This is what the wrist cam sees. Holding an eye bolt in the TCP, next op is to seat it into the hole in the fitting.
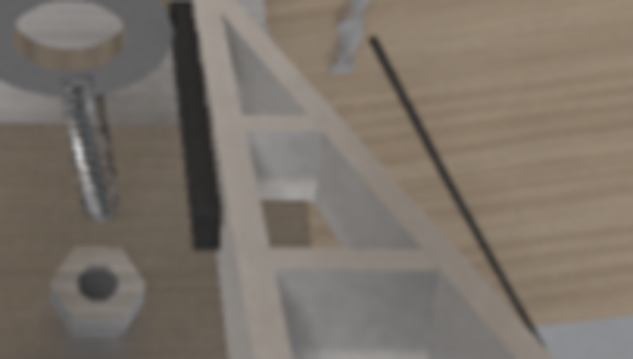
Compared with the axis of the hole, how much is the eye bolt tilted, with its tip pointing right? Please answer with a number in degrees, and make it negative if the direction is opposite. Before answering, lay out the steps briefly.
Tip at [101, 205]
30 mm back along its center line: [75, 60]
If it were straight, that would be at [108, 57]
The difference has a component of 32.4 px left
At about 9.17 px/mm, that's 32.4 / 9.17 = 3.5 mm
Its back end leans asin(3.5 / 30) = 7° that way, so its tip points right
=> 7
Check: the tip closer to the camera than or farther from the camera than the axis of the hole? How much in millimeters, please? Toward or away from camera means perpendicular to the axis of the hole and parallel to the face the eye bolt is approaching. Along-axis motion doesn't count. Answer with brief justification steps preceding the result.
Tip at [101, 205], hole at [97, 283]
Gap along the axis ≈ 9.2 mm
Pushed straight in, it lands at [99, 244]
Its miss has a component of 38.8 px farther from the camera
Scale that way ≈ 6.93 px/mm
Offset = 38.8 / 6.93 = 5.6 mm
=> Farther, 5.6 mm
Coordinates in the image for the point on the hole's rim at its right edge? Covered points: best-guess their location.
[118, 284]
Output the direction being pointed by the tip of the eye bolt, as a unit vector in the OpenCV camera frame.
[0.10, 0.63, 0.77]
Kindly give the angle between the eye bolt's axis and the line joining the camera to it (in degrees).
32°
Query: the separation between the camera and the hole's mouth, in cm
20.4 cm
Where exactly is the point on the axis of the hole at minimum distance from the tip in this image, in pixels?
[99, 245]
